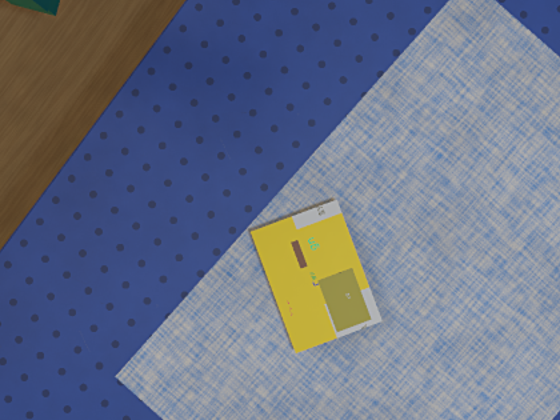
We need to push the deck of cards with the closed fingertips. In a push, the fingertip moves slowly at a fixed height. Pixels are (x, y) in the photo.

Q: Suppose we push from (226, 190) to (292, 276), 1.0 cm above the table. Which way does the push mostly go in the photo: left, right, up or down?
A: down

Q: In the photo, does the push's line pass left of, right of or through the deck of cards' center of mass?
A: Left of it

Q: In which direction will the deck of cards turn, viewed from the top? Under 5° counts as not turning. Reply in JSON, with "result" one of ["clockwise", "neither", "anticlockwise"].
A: {"result": "anticlockwise"}
